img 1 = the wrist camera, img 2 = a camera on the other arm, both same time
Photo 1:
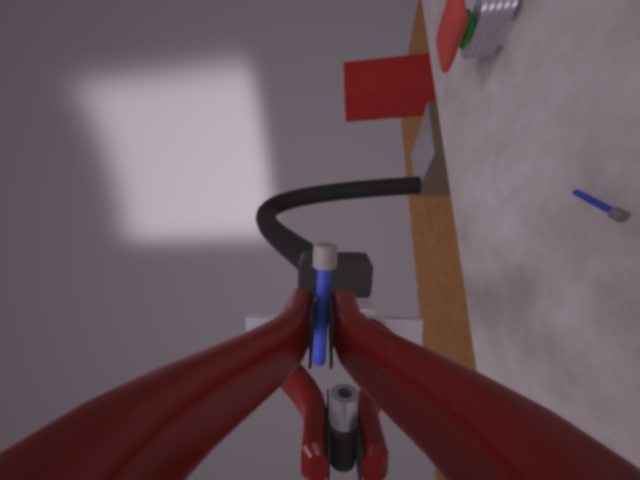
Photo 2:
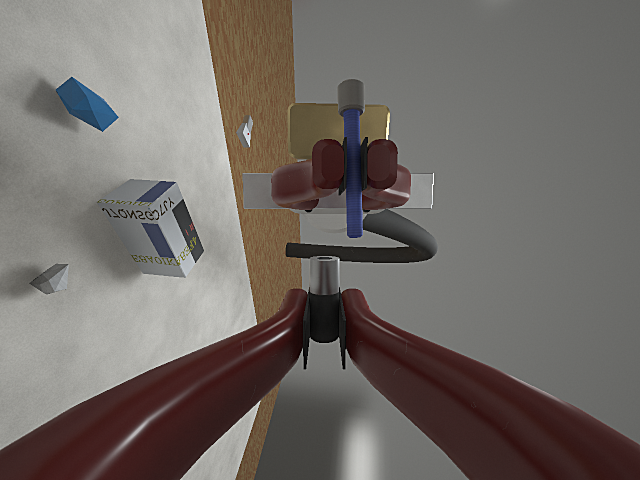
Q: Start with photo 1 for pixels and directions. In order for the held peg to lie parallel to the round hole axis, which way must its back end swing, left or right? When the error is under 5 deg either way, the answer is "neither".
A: neither
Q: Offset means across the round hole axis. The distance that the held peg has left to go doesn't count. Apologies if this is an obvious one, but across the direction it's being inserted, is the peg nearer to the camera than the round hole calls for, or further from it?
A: further
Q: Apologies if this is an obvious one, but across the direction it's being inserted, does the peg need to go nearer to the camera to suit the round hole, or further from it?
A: nearer
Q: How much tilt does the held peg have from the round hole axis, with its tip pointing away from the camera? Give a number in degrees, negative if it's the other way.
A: 5.6
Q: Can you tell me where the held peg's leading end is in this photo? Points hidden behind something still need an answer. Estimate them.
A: (319, 363)
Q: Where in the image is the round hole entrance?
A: (344, 392)
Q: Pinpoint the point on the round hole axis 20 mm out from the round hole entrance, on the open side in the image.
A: (346, 332)
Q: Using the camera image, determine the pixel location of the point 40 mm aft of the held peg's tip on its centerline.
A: (325, 245)
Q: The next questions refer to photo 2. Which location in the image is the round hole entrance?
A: (324, 258)
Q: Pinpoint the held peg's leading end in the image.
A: (355, 237)
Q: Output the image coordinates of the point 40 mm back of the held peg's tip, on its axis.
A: (350, 86)
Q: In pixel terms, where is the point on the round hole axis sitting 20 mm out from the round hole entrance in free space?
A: (324, 188)
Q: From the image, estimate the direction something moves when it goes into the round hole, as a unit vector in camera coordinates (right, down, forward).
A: [0.00, 0.99, 0.12]
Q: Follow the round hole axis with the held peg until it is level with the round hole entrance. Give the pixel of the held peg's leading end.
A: (354, 261)
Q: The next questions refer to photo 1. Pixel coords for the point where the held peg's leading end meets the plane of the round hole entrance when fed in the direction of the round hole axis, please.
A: (318, 381)
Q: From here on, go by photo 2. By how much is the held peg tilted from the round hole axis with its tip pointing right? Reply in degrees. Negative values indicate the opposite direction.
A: 2.1
